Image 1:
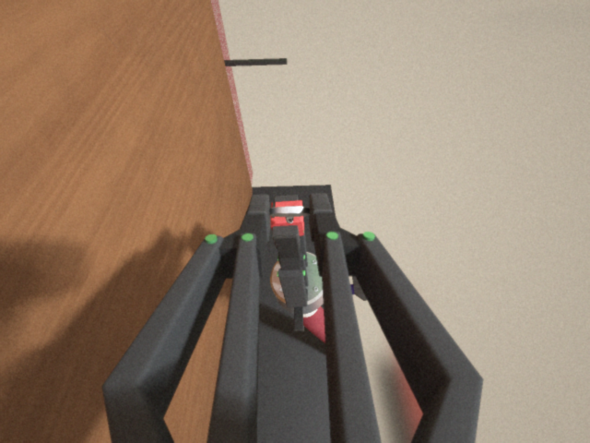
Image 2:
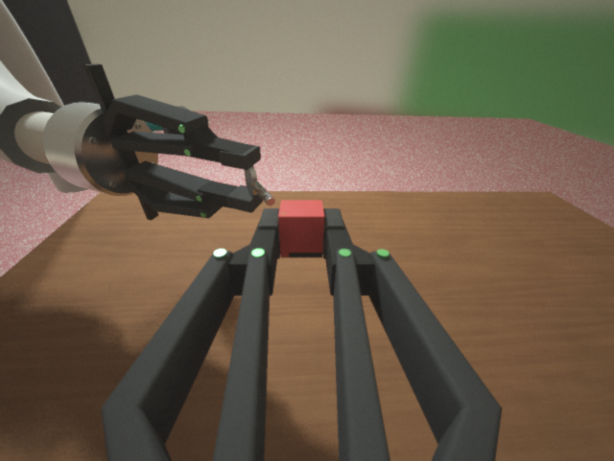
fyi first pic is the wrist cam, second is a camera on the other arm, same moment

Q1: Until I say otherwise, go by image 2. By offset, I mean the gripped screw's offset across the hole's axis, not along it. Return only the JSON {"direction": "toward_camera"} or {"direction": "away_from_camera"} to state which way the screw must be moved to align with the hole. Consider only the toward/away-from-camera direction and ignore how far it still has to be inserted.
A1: {"direction": "toward_camera"}
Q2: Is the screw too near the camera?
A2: No
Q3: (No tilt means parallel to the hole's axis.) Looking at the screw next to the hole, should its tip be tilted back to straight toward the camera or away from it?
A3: Its tip should be tilted back toward the camera.
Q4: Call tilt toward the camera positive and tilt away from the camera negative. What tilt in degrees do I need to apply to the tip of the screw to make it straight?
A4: +3°
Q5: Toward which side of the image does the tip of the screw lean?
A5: Right
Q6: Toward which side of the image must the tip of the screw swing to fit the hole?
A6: Left
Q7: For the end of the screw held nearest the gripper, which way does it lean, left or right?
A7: left
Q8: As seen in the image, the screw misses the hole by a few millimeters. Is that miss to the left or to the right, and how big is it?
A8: To the left, 20.5 mm
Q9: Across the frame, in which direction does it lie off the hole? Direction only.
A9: left
